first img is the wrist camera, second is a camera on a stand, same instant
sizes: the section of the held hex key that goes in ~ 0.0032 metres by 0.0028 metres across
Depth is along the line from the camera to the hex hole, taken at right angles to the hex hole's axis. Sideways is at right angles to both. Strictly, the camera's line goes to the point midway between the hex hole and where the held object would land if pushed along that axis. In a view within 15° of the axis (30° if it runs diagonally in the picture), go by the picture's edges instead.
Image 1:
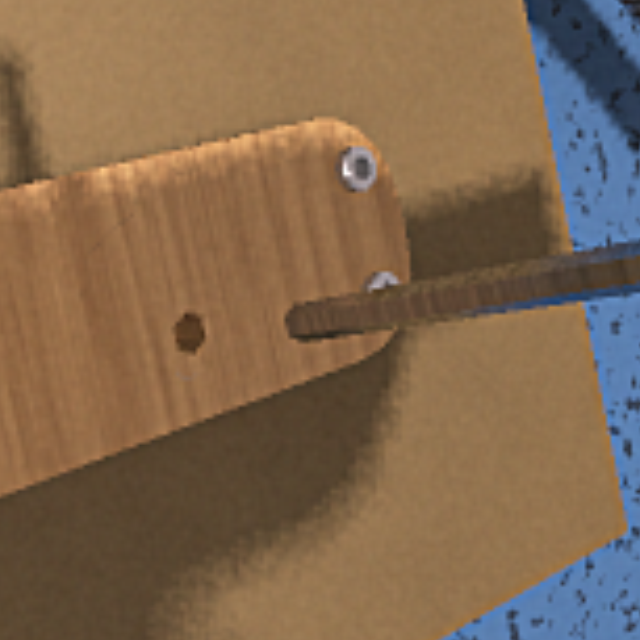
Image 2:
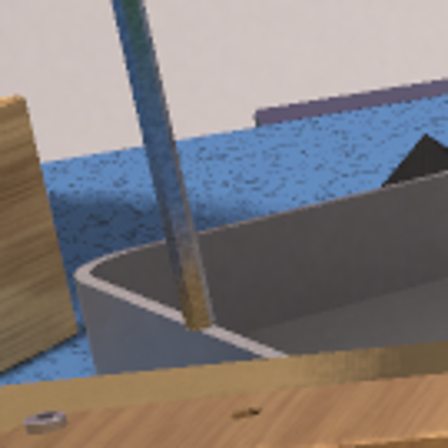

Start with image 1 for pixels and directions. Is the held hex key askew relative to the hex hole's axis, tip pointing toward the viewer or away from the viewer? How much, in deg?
away, 3°
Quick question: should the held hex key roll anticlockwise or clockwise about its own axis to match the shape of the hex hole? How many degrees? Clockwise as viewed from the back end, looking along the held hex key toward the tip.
Unclear from this view: somewhere between 25° clockwise and 6° anticlockwise. A closer look or another angle would help.
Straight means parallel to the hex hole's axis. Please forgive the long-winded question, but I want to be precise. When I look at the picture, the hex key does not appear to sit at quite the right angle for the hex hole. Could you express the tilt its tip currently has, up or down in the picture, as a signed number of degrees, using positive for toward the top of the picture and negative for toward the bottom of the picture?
-5°
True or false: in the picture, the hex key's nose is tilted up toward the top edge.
False
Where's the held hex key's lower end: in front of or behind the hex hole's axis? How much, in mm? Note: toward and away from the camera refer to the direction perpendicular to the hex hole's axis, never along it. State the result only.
behind, 2.7 mm
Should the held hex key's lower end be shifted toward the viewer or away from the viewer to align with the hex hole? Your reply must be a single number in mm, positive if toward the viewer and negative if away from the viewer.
2.7
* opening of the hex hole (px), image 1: [192, 333]
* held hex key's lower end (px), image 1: [297, 323]
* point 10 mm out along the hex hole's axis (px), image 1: [267, 332]
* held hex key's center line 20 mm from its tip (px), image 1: [481, 292]
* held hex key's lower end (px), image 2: [200, 326]
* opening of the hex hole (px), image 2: [244, 413]
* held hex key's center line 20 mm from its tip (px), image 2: [162, 156]
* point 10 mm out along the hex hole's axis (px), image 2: [226, 328]
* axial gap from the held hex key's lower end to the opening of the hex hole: 10.6 mm
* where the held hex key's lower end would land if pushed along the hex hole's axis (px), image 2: [219, 415]
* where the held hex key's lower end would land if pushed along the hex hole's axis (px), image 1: [215, 325]
